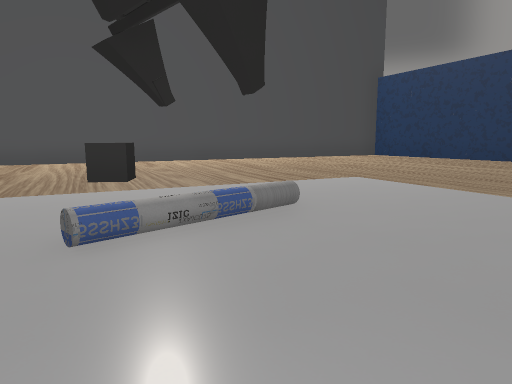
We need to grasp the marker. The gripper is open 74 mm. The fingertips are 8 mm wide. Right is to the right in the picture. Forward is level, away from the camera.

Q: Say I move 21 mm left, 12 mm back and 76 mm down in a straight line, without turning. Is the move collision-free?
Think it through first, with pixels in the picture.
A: Path of the gripper's tip: (204, 98) to (166, 236)
Height above the table: 66 mm to -10 mm
After 68 mm, a finger hits the table at (207, 232).
Answer: No
